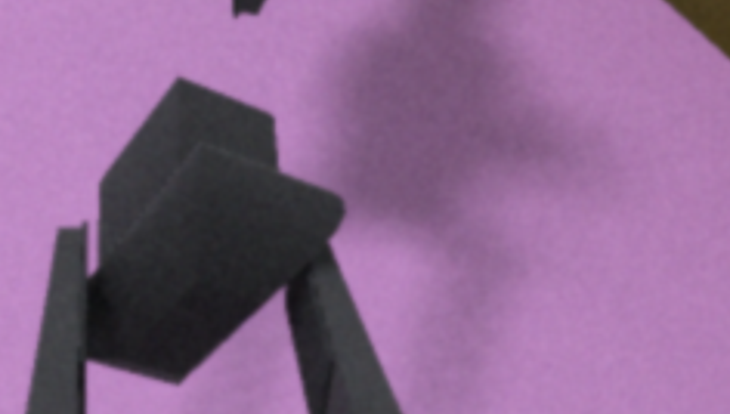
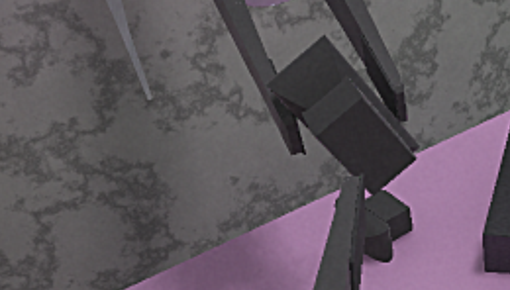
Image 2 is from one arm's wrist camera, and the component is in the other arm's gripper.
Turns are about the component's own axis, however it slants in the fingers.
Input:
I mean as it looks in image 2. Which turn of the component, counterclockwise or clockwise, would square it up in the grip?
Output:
clockwise
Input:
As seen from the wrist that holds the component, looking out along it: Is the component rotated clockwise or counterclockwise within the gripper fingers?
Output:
clockwise
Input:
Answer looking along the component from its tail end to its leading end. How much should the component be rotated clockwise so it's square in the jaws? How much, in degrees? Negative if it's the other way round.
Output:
-26
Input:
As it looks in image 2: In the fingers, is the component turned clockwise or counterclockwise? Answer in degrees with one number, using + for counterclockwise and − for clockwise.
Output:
26
